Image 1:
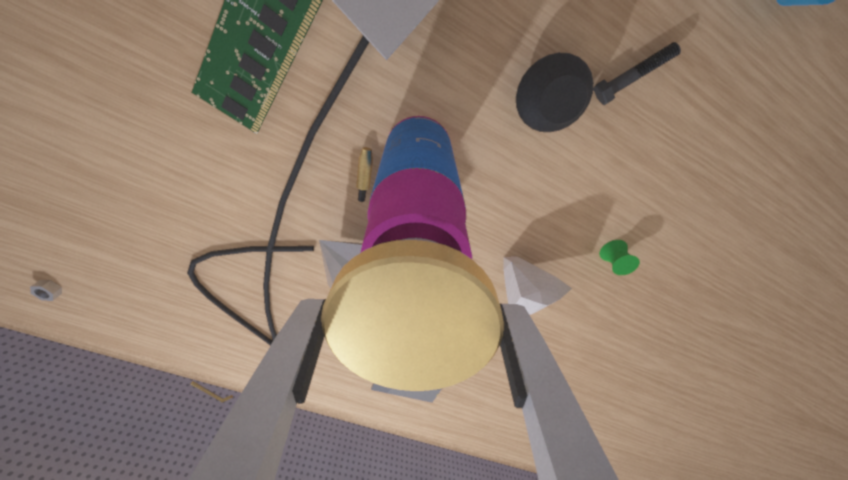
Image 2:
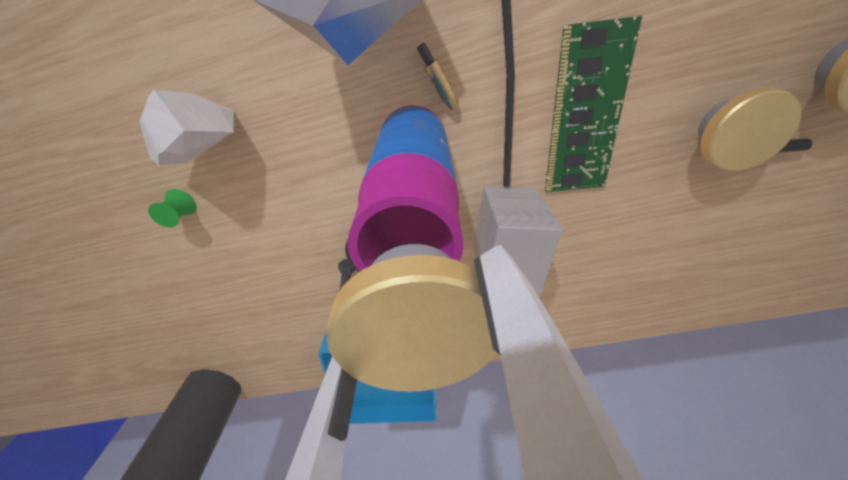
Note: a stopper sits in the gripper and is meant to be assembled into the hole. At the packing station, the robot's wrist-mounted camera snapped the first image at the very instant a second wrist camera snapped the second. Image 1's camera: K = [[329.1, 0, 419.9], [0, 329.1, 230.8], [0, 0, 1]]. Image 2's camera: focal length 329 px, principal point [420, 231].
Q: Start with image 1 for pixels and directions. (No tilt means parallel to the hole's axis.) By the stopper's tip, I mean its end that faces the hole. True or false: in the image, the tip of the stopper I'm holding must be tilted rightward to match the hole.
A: False

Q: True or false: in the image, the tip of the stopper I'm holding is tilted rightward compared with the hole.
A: True

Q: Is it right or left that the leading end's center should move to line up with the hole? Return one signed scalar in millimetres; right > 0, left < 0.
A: -0.2

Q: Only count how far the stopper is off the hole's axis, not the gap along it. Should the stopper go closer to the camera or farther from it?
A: Farther

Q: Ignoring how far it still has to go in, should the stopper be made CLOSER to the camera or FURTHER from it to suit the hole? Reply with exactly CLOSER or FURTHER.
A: FURTHER

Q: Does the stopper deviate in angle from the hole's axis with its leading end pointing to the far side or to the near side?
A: Far side

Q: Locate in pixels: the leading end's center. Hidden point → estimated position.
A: [416, 277]

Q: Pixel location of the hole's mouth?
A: [416, 262]

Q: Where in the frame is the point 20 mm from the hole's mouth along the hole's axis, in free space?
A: [415, 303]

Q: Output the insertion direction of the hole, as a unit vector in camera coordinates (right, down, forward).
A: [0.00, -0.55, 0.84]

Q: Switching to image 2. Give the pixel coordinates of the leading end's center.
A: [412, 280]

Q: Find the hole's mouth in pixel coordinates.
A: [405, 247]

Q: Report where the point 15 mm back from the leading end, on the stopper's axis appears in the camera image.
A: [415, 317]

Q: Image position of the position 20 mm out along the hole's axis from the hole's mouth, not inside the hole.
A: [403, 288]

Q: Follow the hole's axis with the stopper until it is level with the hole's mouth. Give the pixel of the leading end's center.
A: [413, 255]

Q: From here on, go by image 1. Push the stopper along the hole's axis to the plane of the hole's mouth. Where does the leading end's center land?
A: [416, 252]

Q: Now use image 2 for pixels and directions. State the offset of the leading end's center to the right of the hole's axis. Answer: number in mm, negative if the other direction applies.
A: +2.9

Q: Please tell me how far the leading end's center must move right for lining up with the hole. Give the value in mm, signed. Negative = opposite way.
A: -2.9
